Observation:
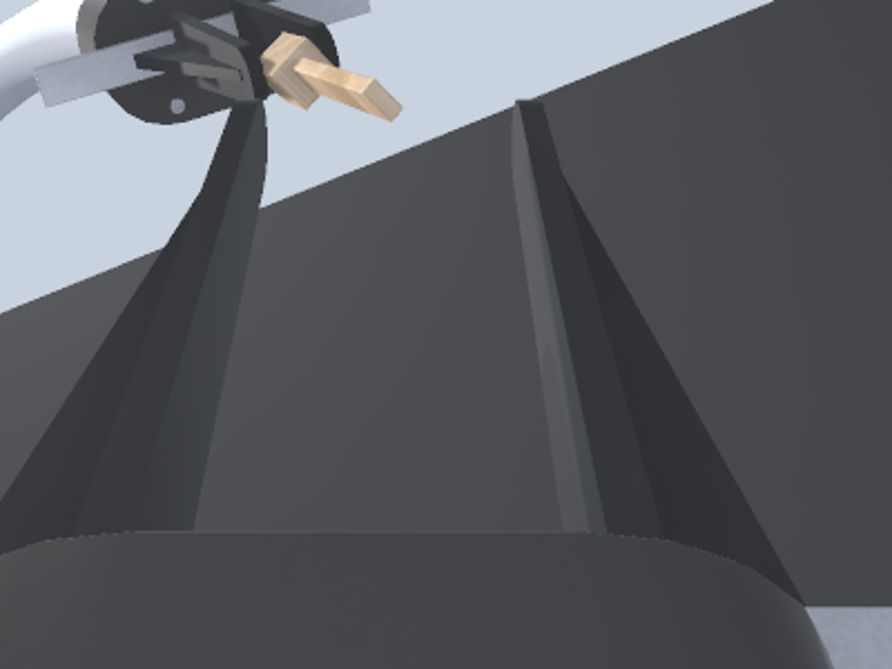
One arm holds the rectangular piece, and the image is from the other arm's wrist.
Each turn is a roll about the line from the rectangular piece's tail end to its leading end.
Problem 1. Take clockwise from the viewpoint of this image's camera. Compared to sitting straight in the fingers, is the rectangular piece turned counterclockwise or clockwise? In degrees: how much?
Counterclockwise, 30°
